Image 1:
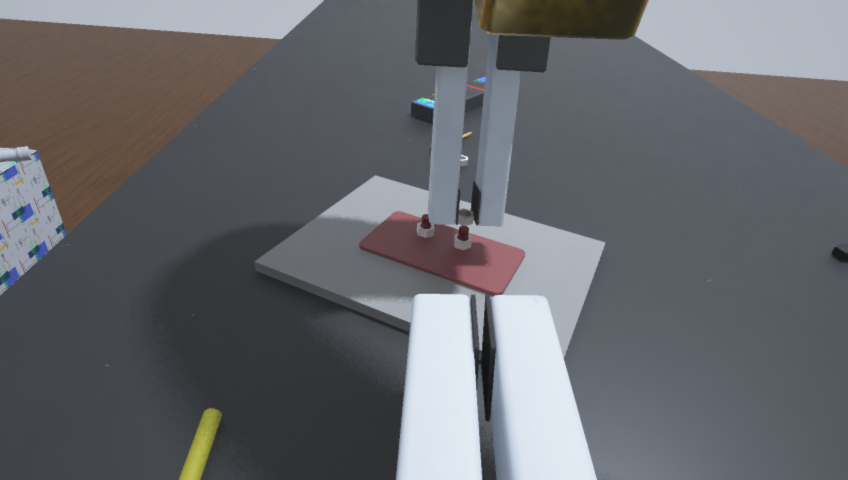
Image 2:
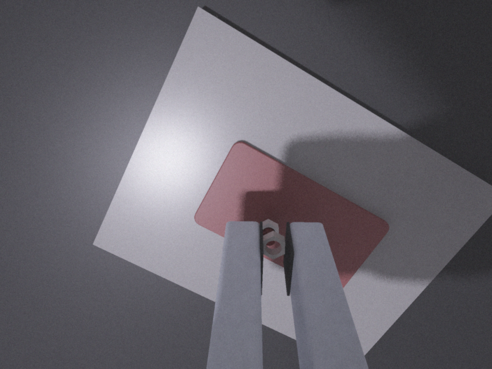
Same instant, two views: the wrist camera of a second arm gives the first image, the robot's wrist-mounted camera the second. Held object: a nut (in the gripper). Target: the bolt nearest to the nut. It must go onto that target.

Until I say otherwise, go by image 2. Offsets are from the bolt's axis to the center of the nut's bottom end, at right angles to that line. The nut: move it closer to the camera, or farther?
Farther
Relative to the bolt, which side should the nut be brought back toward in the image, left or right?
Left
